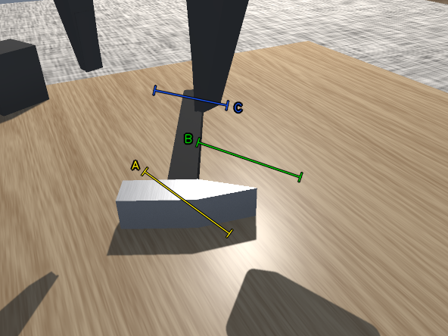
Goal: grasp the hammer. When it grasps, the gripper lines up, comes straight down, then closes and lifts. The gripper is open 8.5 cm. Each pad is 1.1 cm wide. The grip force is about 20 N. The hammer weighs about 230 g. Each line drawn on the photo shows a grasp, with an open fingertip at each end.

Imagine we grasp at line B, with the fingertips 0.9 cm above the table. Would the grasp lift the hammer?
No
